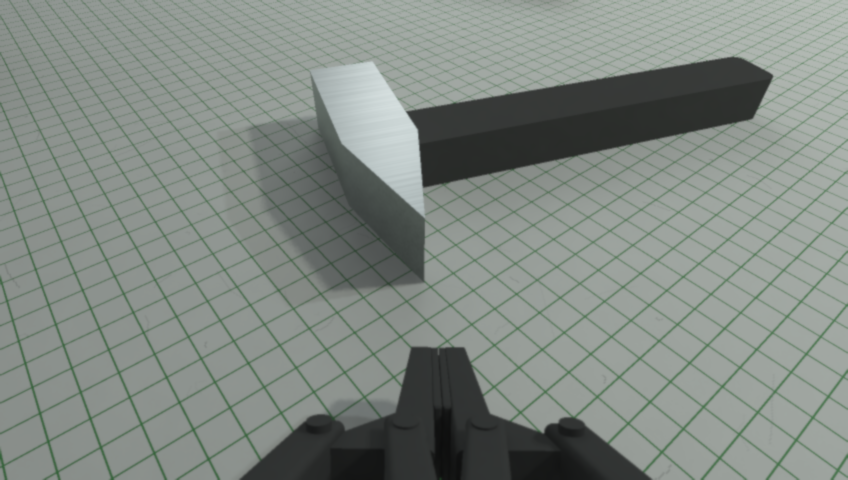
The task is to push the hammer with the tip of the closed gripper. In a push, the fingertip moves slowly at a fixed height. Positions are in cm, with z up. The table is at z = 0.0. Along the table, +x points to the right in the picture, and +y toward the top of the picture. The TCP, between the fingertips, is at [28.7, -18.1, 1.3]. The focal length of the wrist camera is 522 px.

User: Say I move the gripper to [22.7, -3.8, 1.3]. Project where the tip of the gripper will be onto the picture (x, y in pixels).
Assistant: [304, 112]

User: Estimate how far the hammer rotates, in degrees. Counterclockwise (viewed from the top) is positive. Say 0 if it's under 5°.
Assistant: 0

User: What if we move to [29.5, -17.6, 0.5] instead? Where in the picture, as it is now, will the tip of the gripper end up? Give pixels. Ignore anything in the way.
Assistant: [464, 378]

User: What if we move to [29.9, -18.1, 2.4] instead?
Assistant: [485, 354]

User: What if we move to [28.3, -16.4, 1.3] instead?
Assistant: [422, 327]

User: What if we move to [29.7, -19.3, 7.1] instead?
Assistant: [504, 256]

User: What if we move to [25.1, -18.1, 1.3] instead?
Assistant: [303, 375]
